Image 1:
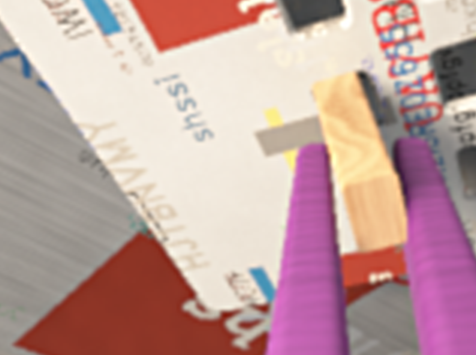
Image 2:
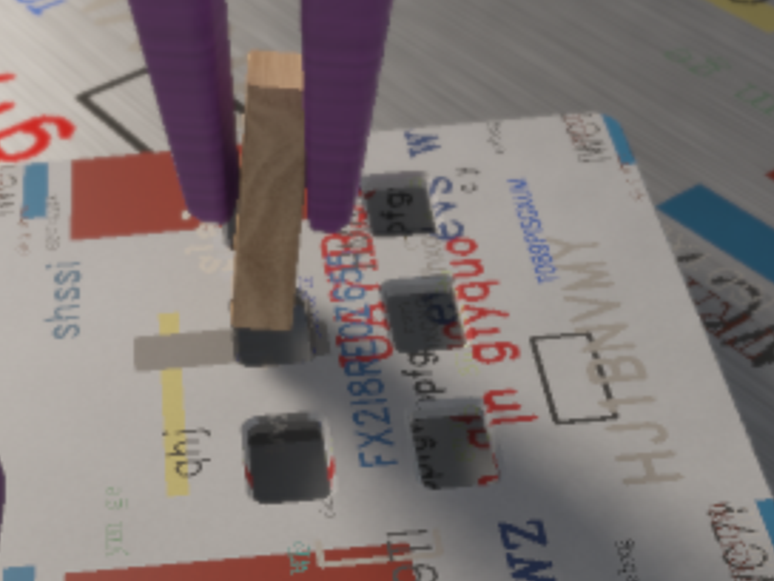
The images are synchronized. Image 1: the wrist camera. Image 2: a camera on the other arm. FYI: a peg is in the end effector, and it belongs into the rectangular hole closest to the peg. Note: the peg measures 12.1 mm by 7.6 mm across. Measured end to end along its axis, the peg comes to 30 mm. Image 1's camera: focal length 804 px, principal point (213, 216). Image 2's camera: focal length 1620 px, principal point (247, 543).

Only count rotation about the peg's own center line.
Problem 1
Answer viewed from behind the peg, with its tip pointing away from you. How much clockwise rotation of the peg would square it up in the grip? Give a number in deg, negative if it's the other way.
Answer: 12
